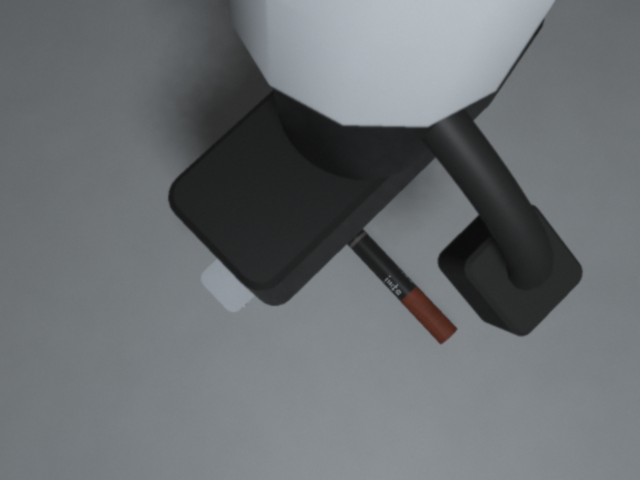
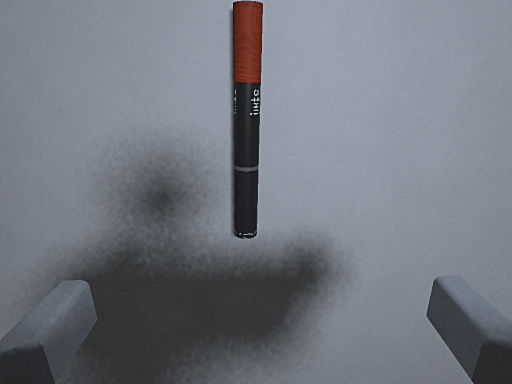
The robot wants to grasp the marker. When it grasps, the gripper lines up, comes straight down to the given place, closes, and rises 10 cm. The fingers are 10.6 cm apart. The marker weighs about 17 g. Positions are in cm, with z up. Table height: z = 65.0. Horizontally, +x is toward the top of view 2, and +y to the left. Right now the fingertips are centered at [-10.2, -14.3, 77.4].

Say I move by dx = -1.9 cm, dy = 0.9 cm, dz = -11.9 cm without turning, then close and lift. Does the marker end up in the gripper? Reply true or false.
true

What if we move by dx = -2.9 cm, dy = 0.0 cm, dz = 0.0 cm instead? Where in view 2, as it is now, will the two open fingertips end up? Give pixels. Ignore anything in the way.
[108, 369] and [413, 366]

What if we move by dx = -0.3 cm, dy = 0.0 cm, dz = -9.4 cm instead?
[170, 200] and [348, 197]

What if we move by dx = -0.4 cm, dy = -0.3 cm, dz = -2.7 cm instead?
[135, 264] and [401, 261]
